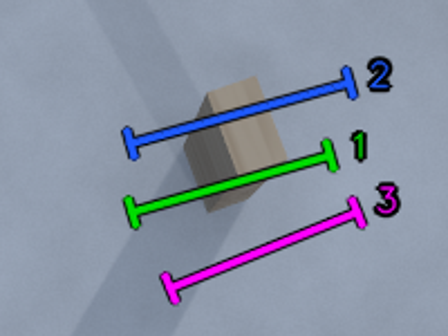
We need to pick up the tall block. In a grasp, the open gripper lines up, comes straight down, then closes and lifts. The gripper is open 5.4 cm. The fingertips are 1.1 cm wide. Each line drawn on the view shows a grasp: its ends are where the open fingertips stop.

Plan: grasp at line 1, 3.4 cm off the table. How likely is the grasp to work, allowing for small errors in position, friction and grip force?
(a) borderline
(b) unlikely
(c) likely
c
